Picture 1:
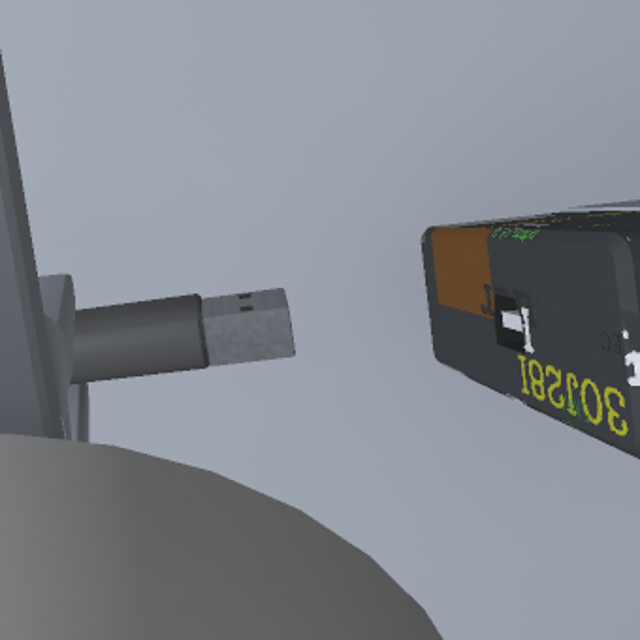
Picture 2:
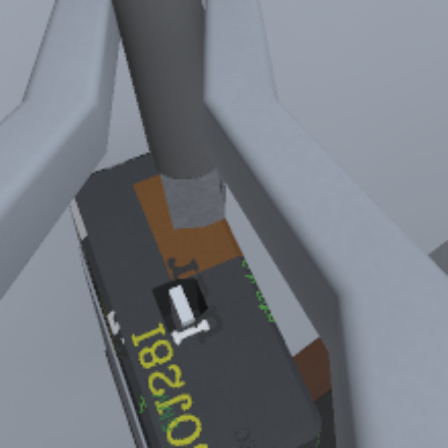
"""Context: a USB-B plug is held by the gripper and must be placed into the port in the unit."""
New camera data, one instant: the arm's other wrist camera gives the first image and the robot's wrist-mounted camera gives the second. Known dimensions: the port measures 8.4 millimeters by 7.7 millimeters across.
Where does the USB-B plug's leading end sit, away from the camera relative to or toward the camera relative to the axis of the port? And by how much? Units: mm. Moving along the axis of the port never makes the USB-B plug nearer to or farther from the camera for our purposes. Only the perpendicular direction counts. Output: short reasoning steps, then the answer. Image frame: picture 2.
Picture 2: tip at (200, 204), port at (181, 301)
Picture 1: tip at (289, 319), port at (507, 322)
Let g be the gap along the axis, d the offset away from picture 2's camera, and s the offset to the right in picture 2
s ≈ 4.5 mm
In picture 2 it looks 12.5 mm out along the axis: 0.43 g + 0.9 d - 0.03 s = 12.5
In picture 1 it looks 27.3 mm out along the axis: 0.91 g + 0.36 d - 0.18 s = 27.3
Solving: g = 31.2 mm, d = -0.9 mm
Answer: Toward, 0.9 mm

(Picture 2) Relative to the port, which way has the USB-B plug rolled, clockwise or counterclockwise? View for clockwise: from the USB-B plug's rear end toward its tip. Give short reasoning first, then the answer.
Across its tip, its midline runs from (175, 206) to (225, 202)
Matched to the port, that would run from (176, 214) to (223, 195)
So it's rolled about 23° clockwise
Answer: Clockwise

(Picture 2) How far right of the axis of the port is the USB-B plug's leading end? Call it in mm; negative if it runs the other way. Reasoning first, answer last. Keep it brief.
Tip at (200, 204), port at (181, 301)
Gap along the axis ≈ 31.1 mm
Pushed straight in, it lands at (207, 303)
Its miss has a component of 26.6 px right
Scale that way ≈ 5.94 px/mm
Offset = 26.6 / 5.94 = 4.5 mm
Answer: 4.5

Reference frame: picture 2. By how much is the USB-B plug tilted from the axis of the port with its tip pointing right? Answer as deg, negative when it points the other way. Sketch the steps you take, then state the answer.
Tip at (200, 204)
30 mm back along its center line: (168, 51)
If it were straight, that would be at (190, 69)
The difference has a component of 19.3 px left
At about 8.34 px/mm, that's 19.3 / 8.34 = 2.3 mm
Its rear end leans asin(2.3 / 30) = 4° that way, so its tip points right
Answer: 4

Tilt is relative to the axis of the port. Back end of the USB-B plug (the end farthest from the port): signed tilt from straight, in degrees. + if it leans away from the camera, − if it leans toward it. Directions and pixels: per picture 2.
7°

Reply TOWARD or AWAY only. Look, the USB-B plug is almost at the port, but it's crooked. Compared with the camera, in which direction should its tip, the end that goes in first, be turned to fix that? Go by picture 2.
AWAY
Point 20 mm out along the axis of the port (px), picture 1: (367, 337)
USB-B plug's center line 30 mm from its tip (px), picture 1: (84, 345)
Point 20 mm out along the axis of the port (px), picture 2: (173, 242)
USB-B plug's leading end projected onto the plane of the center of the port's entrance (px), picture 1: (511, 295)

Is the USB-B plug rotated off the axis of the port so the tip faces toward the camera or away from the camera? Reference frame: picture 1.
Toward

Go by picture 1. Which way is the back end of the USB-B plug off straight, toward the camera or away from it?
Away from the camera, by 8°.
